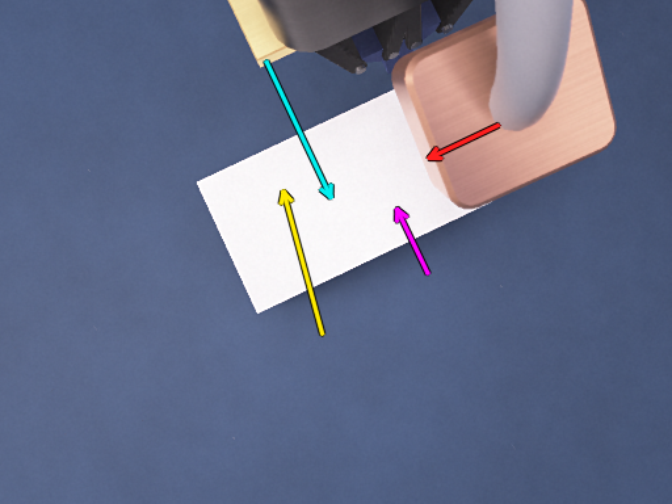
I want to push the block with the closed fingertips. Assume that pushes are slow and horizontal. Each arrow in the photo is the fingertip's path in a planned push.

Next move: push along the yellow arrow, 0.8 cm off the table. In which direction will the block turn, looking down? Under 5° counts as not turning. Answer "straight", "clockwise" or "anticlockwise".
clockwise
